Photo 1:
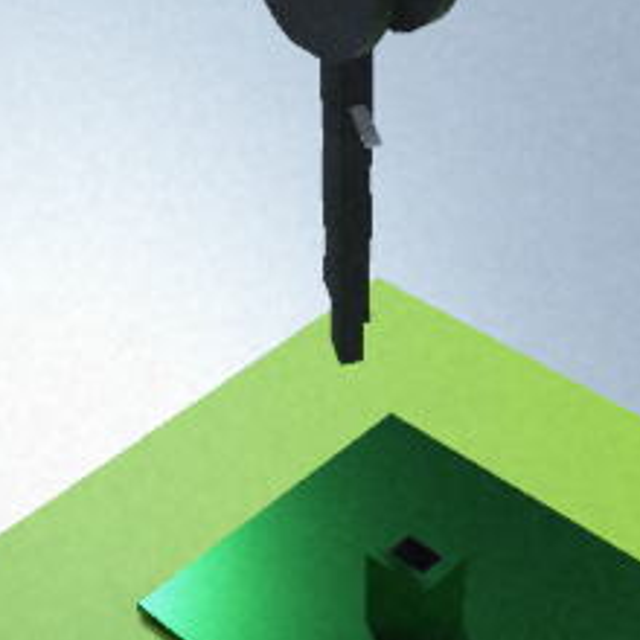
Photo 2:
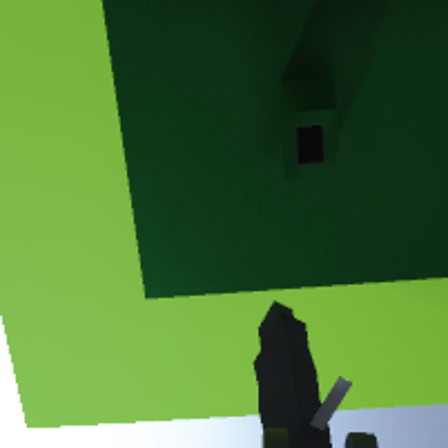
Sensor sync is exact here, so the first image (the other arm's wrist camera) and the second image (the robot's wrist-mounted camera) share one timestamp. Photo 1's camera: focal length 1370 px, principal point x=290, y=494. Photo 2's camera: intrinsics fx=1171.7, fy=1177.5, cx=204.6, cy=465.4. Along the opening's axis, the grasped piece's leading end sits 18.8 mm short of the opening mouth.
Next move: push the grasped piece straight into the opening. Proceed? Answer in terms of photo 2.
No. Swing the grasped piece's back end 4 degrees left and 5 degrees away from the camera, pivoting on its tip. Roll it 33 degrees counterclockwise, as seen from its back end. Shift the grasped piece 5.8 mm right and 17.1 mm towards the camera. Then push it straight in.
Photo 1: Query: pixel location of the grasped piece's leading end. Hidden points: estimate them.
x=346, y=351
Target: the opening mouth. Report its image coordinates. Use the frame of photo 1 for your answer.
x=416, y=553
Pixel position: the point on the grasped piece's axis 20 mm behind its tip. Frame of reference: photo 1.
x=346, y=222
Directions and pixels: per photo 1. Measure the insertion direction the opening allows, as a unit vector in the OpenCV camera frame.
[0.04, 0.70, 0.71]
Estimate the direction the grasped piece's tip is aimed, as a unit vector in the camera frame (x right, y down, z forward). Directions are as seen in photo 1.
[0.03, 0.62, 0.79]
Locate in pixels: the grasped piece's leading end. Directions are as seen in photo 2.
x=275, y=318
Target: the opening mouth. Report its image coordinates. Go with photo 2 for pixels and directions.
x=310, y=145
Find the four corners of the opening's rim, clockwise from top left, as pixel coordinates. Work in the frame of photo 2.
x=296, y=127, x=322, y=125, x=323, y=162, x=298, y=164
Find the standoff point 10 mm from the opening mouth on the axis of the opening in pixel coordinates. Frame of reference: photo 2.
x=312, y=172
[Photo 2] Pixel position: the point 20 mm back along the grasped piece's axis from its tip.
x=286, y=383
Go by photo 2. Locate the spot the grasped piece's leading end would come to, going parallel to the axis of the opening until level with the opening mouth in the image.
x=274, y=257
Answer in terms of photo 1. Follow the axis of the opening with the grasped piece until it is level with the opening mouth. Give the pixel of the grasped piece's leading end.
x=348, y=462
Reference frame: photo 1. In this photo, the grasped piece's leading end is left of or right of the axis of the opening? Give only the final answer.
Left
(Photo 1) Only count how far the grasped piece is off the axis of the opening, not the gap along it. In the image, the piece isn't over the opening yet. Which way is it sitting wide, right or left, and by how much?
Left, 8.5 mm
